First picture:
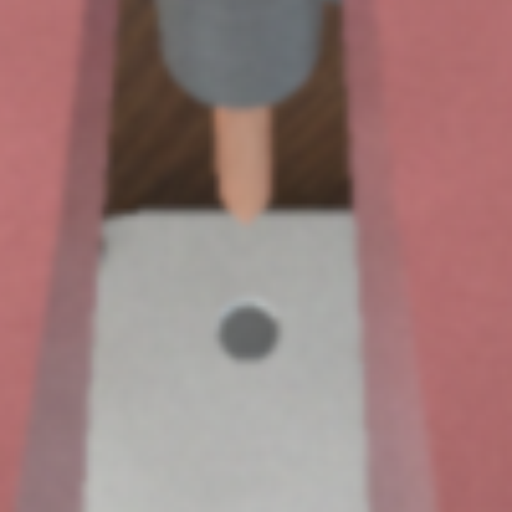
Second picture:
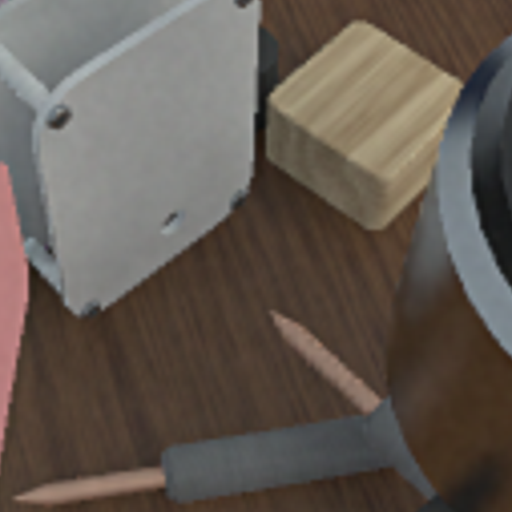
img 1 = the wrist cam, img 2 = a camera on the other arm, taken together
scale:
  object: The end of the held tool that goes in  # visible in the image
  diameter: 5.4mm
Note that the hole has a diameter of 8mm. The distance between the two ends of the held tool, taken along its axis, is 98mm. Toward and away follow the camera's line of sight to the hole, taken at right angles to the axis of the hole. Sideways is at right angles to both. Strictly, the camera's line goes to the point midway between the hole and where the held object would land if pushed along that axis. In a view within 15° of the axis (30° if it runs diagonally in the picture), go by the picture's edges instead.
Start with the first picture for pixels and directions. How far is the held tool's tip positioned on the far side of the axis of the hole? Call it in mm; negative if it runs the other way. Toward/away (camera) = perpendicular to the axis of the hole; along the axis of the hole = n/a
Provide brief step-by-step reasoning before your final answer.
The first picture: leading end at (246, 221), hole at (248, 329)
The second picture: leading end at (269, 311), hole at (173, 222)
Let g be the gap along the axis, d the offset away from the first picture's camera, and s the offset to the right in the first picture
s ≈ 0.2 mm
In the first picture it looks 10.7 mm out along the axis: 0.32 g + 0.95 d = 10.7
In the second picture it looks 31.8 mm out along the axis: 0.9 g + 0.41 d - 0.16 s = 31.8
Solving: g = 35.7 mm, d = -0.8 mm
Final answer: -0.8
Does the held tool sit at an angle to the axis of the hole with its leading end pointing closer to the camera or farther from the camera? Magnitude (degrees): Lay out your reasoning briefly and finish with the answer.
If it were straight, the held tool would be seen about 23° from end-on
It's seen about 23° from end-on
Its rear end leans 23 - 23 = 0°
Final answer: 0°
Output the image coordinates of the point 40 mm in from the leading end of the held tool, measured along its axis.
(240, 28)
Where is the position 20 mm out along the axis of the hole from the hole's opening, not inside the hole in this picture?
(246, 269)
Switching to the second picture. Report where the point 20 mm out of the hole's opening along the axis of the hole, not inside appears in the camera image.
(226, 272)
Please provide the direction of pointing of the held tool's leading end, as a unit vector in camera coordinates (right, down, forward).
[-0.70, -0.63, 0.34]
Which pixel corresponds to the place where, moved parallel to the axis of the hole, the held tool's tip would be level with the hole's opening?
(173, 220)
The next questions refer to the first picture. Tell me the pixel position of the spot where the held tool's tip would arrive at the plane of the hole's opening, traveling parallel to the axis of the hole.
(249, 336)
